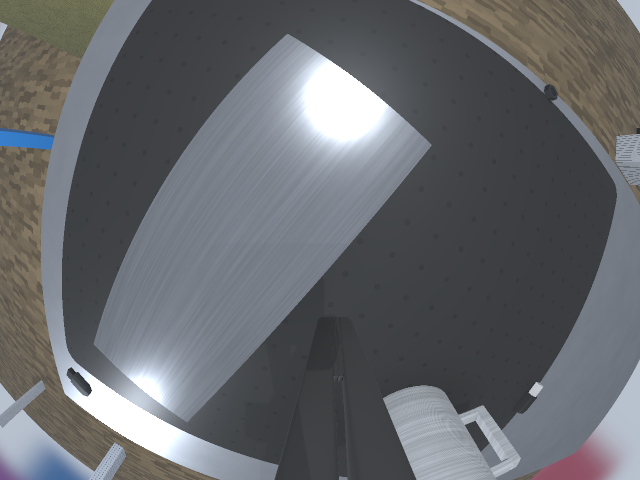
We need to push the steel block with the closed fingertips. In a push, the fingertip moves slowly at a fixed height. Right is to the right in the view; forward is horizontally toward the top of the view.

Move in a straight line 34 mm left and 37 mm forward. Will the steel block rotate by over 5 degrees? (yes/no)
yes
